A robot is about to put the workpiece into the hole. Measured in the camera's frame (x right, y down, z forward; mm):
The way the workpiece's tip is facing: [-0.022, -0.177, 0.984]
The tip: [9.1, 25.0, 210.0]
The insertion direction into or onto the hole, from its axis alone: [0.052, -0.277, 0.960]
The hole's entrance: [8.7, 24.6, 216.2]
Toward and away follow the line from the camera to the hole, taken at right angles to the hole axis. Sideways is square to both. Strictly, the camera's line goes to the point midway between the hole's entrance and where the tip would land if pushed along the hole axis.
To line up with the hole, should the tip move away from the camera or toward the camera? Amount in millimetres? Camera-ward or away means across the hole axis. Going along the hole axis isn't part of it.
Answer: Away, 1 mm
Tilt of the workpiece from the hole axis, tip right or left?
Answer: Left
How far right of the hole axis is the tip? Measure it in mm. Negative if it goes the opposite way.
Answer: 1
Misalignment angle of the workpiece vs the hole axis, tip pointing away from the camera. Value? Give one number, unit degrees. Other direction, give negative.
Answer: 6.0
